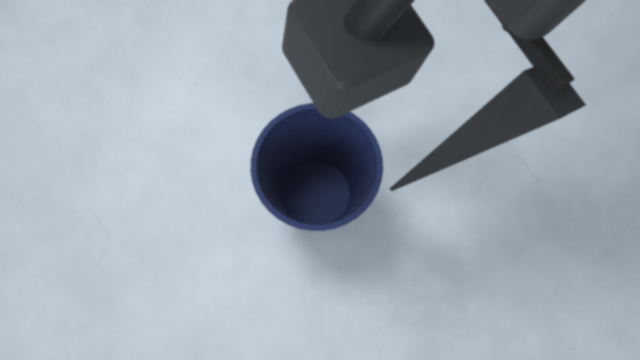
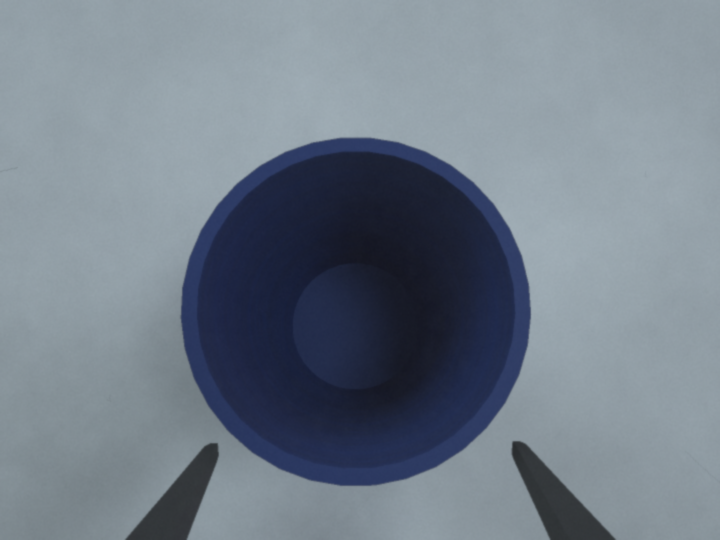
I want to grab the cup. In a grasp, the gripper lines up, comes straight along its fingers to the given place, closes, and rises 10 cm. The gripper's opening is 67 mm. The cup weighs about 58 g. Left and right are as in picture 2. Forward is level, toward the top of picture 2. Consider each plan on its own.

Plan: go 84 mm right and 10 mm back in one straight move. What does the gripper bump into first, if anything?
The cup

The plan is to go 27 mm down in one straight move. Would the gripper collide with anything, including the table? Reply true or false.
false

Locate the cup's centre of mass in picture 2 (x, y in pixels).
[355, 317]
